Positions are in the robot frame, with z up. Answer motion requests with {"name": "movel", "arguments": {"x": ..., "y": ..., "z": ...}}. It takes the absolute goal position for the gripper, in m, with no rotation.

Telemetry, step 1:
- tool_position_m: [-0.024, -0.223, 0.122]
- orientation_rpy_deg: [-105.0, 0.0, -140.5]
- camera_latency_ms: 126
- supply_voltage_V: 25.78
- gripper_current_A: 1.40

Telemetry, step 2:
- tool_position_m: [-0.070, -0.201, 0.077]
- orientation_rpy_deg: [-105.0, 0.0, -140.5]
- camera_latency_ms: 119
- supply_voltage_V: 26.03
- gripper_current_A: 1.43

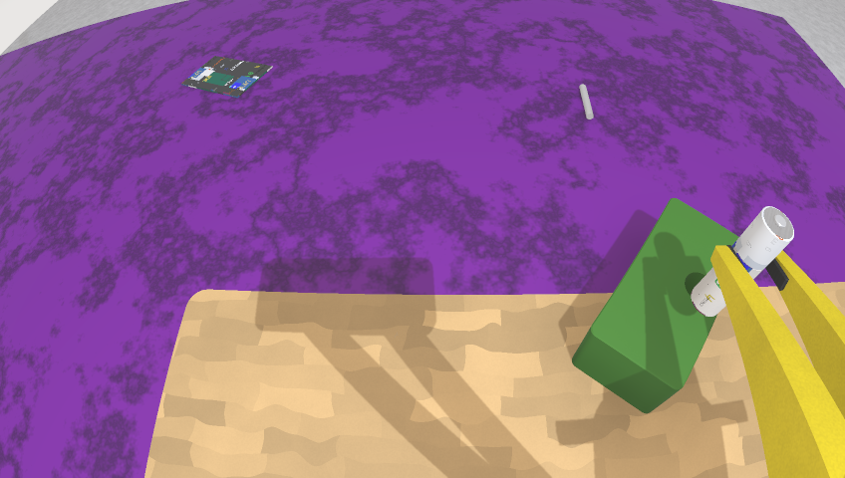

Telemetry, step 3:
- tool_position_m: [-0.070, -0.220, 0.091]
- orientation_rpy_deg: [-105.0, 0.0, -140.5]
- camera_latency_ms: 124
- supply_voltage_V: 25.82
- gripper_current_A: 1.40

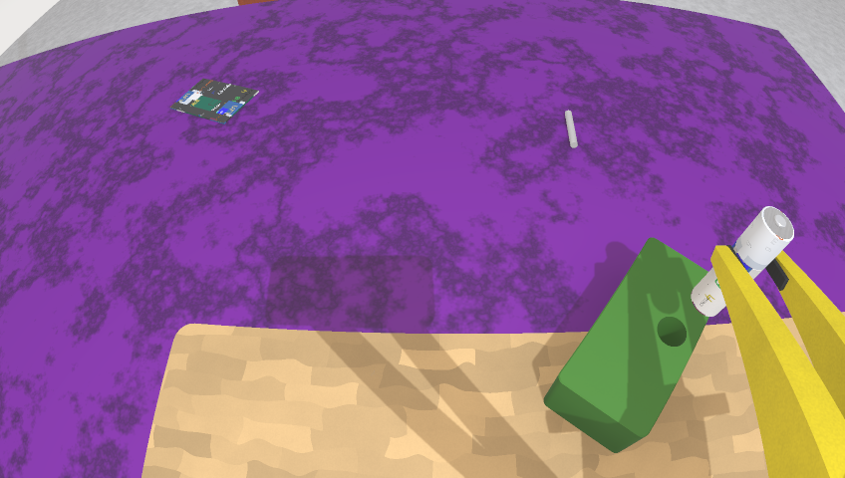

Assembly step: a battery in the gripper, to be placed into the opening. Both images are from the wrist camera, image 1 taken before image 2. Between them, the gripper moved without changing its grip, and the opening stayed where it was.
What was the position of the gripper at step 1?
[-0.024, -0.223, 0.122]
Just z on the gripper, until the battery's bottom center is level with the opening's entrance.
{"name": "movel", "arguments": {"x": -0.070, "y": -0.220, "z": 0.064}}
